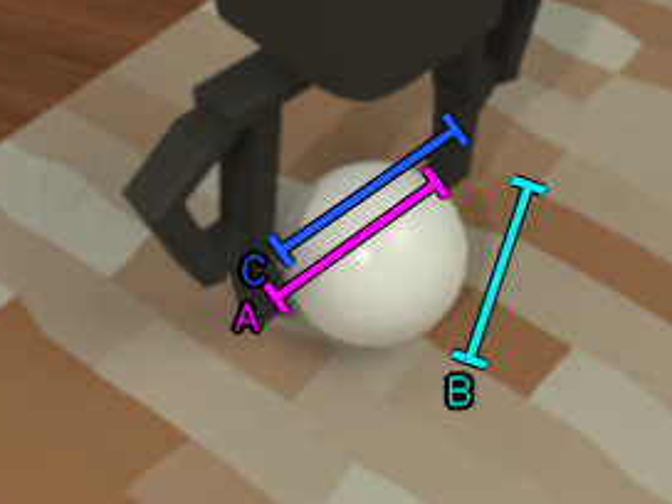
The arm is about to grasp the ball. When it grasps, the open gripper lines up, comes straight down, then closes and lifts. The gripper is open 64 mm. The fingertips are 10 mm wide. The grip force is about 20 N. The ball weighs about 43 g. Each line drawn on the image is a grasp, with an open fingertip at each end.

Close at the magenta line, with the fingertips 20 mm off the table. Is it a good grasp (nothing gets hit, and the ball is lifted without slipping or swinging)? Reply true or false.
true
